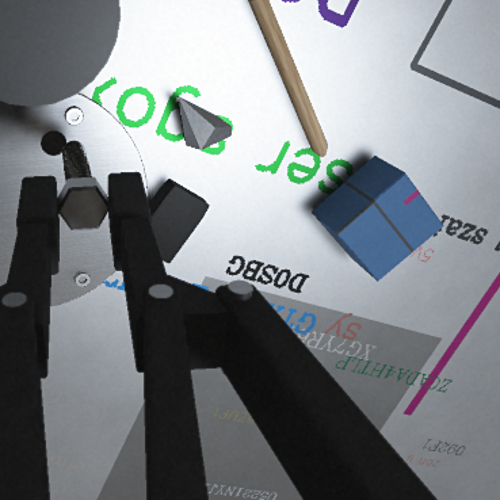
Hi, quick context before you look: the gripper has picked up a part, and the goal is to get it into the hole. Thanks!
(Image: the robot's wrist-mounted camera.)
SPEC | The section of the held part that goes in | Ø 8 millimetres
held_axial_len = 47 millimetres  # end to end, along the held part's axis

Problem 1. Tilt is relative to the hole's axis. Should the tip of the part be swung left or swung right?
It should be swung left.

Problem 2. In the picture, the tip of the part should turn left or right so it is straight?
left

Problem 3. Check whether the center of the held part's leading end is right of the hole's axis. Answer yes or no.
Yes

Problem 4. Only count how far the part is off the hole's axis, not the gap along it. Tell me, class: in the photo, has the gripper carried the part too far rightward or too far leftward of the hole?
It has carried it too far rightward.

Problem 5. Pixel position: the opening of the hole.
(53, 143)

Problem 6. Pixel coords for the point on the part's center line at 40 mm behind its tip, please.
(82, 198)

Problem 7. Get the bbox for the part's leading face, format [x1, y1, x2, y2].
[62, 140, 85, 162]

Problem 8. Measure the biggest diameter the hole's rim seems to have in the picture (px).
26 px

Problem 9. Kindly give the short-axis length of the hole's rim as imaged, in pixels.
25 px

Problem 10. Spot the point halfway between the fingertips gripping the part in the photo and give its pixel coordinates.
(83, 201)

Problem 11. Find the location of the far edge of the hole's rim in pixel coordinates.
(58, 154)

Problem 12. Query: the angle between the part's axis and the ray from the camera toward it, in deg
19°

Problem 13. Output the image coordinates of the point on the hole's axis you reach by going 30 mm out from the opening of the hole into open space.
(64, 173)

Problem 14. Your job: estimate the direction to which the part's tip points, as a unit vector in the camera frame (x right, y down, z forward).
[-0.11, -0.45, 0.88]

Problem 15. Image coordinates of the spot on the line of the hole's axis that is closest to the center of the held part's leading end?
(57, 154)

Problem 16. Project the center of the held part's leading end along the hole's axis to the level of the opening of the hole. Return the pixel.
(69, 140)
